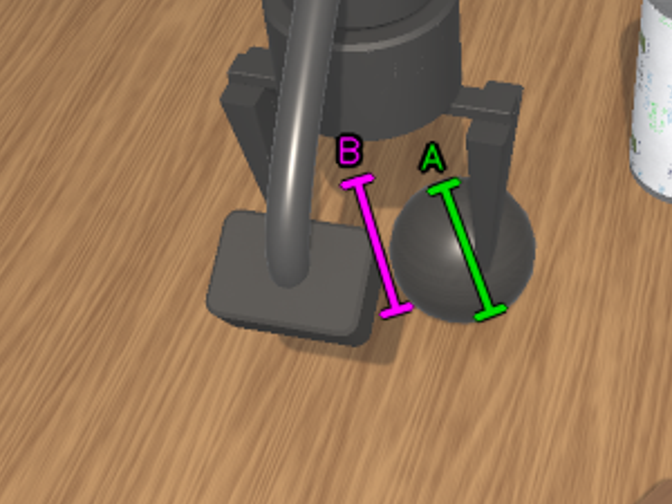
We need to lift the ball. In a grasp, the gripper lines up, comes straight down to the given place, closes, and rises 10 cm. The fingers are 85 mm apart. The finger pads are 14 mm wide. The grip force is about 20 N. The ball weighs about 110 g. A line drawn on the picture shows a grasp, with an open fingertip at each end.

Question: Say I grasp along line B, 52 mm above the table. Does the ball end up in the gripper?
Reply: No
